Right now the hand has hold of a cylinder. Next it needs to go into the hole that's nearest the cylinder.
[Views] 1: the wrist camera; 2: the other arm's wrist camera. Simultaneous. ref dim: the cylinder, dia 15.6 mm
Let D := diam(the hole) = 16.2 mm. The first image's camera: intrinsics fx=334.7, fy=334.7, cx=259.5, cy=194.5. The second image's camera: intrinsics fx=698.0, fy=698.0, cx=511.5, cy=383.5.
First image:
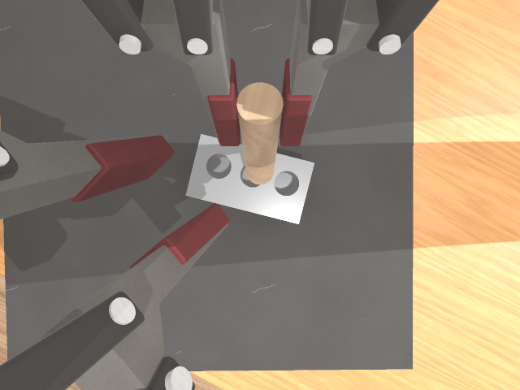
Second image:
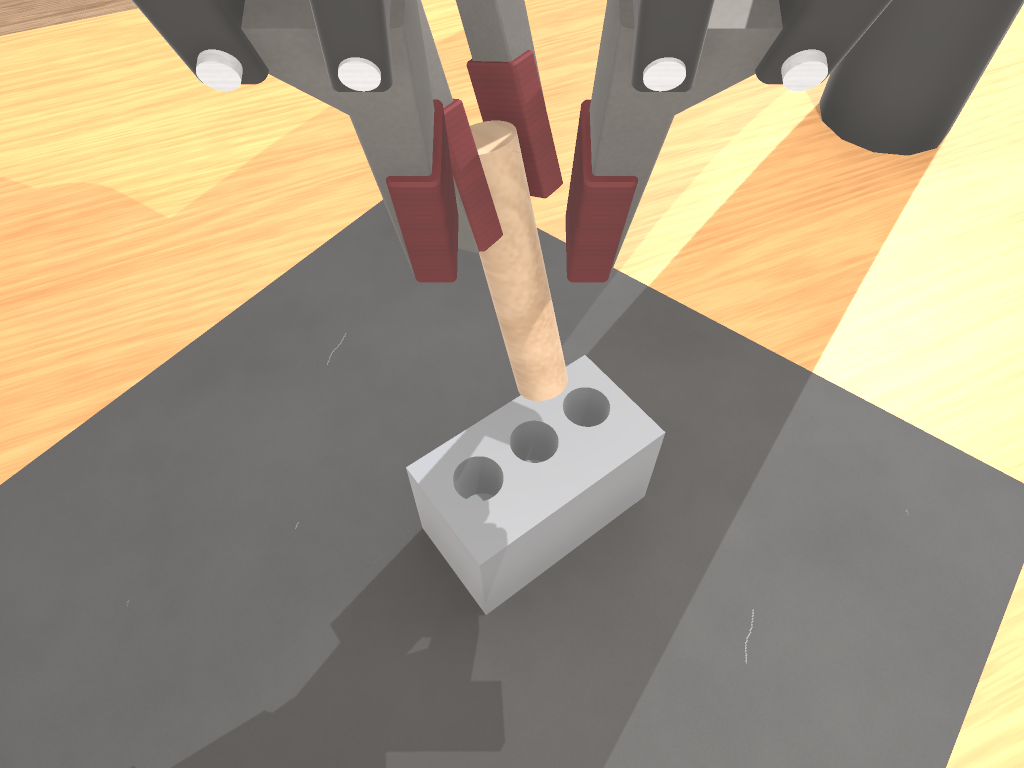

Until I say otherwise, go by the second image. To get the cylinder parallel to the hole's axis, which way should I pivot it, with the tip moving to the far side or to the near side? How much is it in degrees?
8° to the far side

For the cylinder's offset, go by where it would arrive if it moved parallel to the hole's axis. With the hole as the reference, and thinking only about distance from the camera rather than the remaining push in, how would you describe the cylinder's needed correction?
Closer to the camera

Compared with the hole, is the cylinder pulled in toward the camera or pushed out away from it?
Pushed out
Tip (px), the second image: (542, 382)
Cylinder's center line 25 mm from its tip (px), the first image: (260, 156)
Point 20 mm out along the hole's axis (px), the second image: (535, 408)
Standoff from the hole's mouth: 27.6 mm
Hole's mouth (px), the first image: (252, 174)
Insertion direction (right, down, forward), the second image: [0.01, 0.58, 0.82]
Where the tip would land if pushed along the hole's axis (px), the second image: (540, 430)
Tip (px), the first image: (260, 171)
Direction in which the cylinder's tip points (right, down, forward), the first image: [0.00, 0.22, 0.98]
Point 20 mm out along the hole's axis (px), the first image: (252, 173)
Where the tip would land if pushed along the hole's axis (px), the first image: (260, 173)

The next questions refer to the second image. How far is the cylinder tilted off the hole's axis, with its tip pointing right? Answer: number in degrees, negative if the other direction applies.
12
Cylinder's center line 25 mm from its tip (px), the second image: (527, 320)
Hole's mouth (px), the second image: (534, 441)
